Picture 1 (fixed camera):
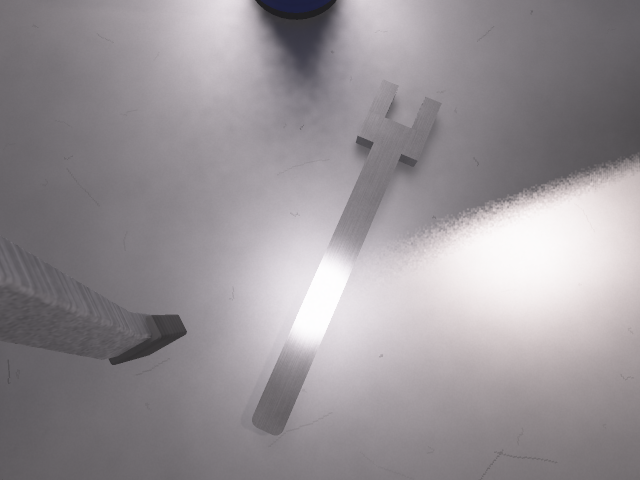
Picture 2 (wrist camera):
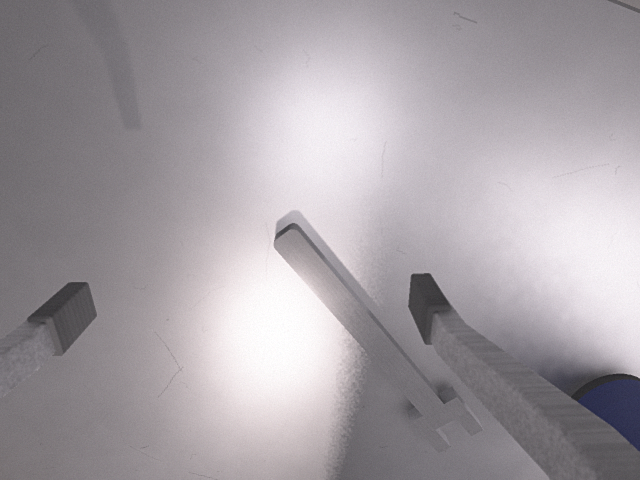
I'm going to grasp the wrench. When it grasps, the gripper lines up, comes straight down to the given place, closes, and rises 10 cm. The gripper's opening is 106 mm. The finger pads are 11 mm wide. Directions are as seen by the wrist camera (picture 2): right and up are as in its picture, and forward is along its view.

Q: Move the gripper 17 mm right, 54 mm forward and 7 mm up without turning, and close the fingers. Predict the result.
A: The fingers miss it, and close on air.

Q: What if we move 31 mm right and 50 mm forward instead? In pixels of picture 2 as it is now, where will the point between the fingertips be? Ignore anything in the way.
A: [338, 279]

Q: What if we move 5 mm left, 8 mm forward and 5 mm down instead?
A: [242, 306]
